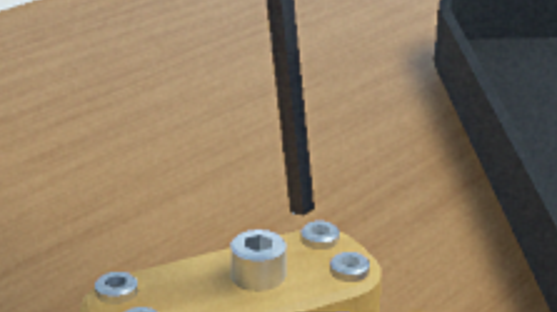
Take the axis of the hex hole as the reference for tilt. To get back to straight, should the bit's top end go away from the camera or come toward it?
Away
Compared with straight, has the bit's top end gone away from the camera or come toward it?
Toward
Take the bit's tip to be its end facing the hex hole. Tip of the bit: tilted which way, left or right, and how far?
6.1° to the right
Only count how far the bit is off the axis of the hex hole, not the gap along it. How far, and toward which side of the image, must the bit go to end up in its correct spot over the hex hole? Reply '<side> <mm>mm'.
left 6mm
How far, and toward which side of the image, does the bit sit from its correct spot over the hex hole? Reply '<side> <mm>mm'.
right 6mm
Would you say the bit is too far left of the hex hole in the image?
No
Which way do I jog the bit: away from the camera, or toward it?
away
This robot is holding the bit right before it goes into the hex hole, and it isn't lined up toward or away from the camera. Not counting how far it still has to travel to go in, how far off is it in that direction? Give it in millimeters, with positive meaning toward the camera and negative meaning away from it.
+3 mm
